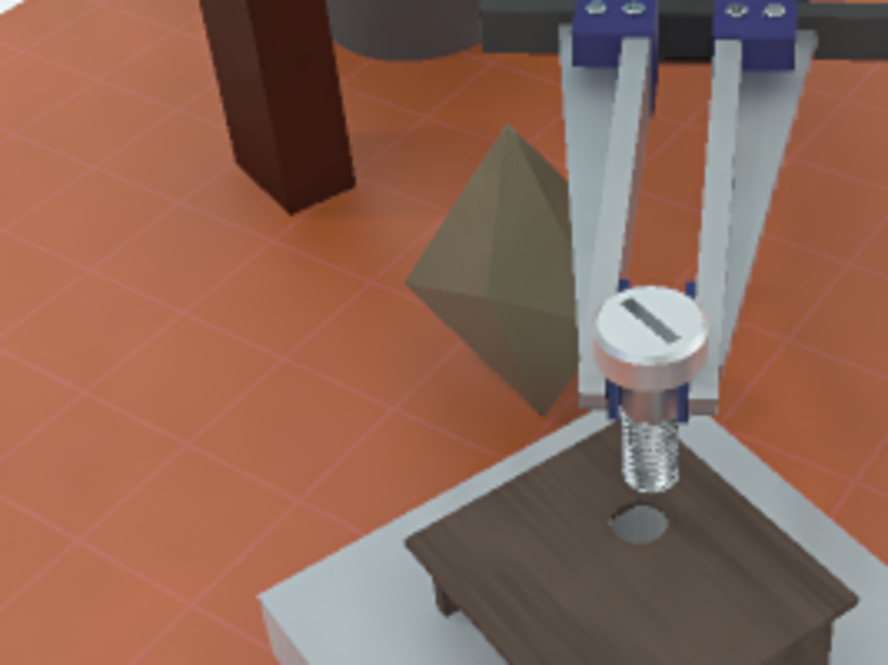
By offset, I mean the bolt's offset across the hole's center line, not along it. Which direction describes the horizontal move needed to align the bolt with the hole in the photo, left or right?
Left
